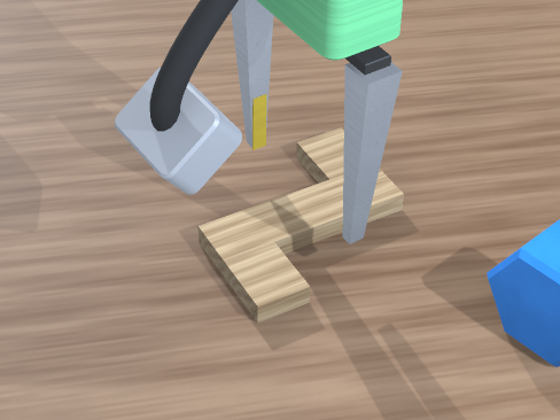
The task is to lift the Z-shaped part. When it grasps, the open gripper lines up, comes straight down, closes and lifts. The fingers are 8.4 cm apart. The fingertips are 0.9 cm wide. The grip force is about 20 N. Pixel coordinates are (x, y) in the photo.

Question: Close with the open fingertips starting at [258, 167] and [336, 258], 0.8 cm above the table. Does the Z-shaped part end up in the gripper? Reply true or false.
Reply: true
